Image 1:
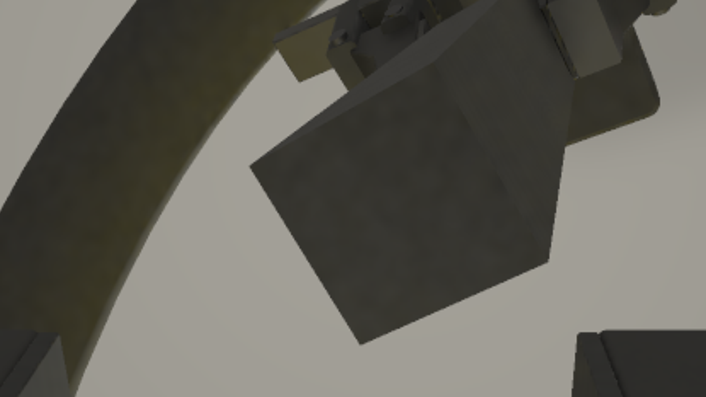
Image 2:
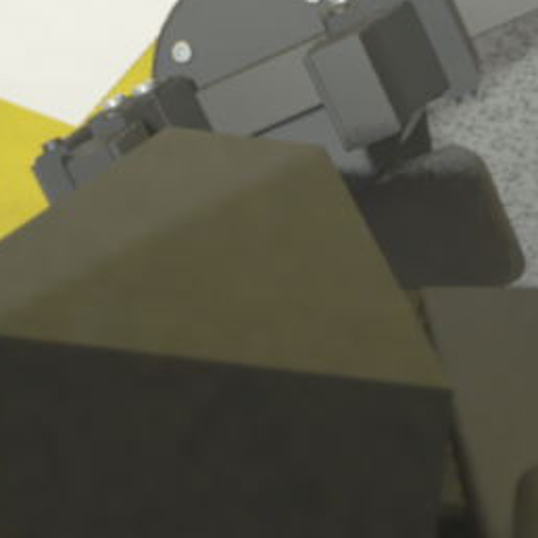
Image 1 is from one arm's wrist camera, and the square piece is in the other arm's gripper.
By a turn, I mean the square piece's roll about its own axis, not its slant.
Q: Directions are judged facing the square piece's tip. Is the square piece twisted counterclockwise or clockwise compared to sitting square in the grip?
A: counterclockwise
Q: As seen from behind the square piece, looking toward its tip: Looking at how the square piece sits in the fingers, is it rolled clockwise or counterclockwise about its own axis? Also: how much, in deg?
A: clockwise, 7 degrees
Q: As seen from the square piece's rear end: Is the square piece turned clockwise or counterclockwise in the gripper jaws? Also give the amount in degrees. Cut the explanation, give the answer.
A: clockwise, 7 degrees
